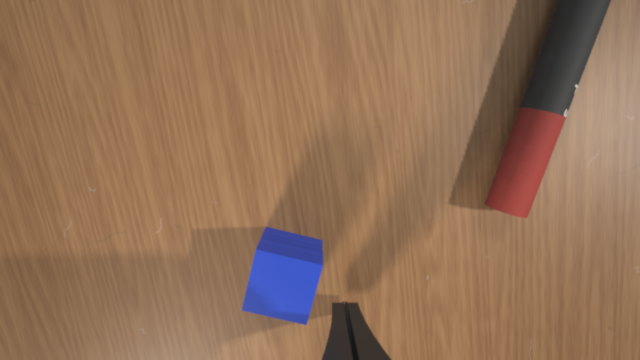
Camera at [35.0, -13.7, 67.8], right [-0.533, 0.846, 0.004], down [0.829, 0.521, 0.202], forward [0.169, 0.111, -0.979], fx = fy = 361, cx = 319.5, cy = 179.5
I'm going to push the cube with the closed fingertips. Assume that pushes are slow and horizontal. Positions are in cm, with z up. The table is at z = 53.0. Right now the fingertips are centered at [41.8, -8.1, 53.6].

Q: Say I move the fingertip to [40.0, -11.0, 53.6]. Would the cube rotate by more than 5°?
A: Yes
